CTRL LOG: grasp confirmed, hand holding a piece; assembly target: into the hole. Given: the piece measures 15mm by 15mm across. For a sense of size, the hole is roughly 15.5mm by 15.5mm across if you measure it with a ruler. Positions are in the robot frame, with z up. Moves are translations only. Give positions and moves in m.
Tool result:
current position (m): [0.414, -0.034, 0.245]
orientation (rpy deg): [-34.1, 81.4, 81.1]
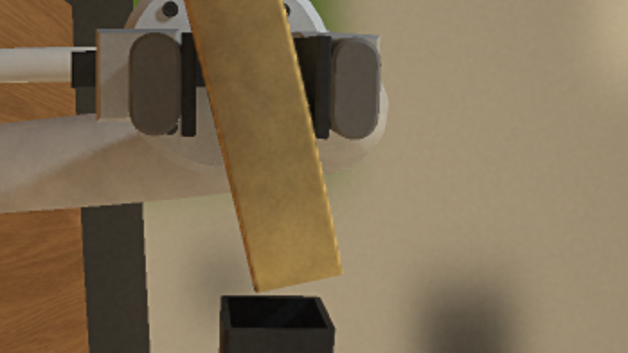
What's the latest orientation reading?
[-34.1, 81.4, 81.1]

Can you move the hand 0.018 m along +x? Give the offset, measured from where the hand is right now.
[0.018, 0.000, 0.000]
